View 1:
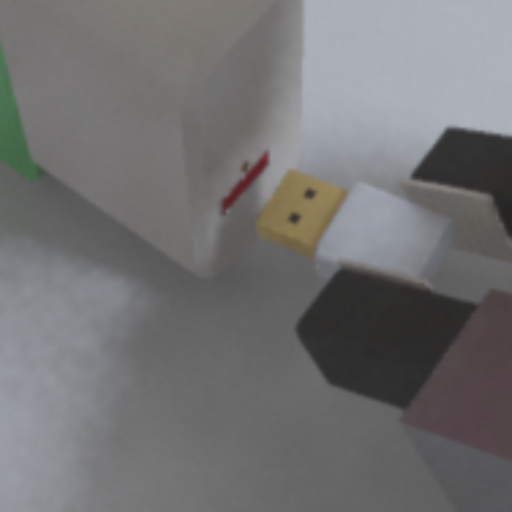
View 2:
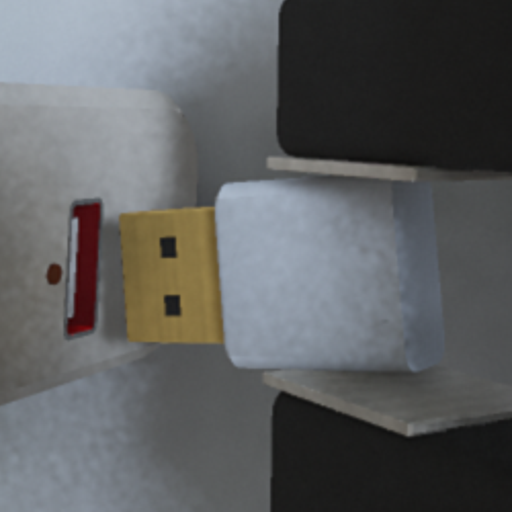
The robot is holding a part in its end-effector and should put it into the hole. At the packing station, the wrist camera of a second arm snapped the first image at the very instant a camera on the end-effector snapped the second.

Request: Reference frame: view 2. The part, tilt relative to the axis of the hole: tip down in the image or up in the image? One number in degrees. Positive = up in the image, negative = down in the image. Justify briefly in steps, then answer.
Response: Tip at (136, 275)
20 mm back along its center line: (320, 270)
If it were straight, that would be at (333, 301)
The difference has a component of 28.3 px up in the image
At about 11.68 px/mm, that's 28.3 / 11.68 = 2.4 mm
Its back end leans asin(2.4 / 20) = 7° that way, so its tip points down in the image
Final answer: -7

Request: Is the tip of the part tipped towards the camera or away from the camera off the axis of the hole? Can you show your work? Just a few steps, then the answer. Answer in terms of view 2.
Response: If it were straight, the part would be seen about 60° from end-on
It's seen about 52° from end-on
Its back end leans 60 - 52 = 8° towards the camera, so its tip points away from the camera
Final answer: Away

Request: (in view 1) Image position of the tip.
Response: (273, 201)

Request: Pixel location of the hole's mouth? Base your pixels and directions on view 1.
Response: (245, 183)

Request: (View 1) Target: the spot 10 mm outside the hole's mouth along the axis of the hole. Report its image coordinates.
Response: (292, 214)

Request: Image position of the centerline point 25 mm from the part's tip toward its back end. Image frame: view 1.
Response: (408, 256)

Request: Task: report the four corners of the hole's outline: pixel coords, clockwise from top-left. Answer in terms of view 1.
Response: (267, 149), (268, 165), (222, 216), (221, 201)

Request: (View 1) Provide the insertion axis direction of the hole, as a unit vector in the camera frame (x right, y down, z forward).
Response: [-0.81, -0.50, 0.32]

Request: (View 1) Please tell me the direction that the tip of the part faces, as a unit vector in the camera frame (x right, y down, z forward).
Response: [-0.88, -0.32, 0.35]

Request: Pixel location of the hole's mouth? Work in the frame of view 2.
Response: (83, 268)

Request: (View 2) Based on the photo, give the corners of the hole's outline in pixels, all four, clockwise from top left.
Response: (72, 205), (100, 202), (94, 328), (66, 336)

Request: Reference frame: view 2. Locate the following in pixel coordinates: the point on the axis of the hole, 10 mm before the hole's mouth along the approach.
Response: (173, 280)

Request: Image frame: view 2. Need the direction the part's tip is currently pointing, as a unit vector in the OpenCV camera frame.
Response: [-0.82, 0.10, 0.57]

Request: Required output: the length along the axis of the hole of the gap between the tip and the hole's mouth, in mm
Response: 6.0 mm

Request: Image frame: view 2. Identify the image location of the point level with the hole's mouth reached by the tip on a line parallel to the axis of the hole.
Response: (82, 268)

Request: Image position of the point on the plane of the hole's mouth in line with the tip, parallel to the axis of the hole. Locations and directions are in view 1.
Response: (245, 182)

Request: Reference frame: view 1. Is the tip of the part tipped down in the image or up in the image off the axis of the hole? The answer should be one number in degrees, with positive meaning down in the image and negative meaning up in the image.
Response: 11

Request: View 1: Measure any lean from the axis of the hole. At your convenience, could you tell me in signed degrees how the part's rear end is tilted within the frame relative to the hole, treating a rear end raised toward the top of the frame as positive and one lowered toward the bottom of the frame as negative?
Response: +11°
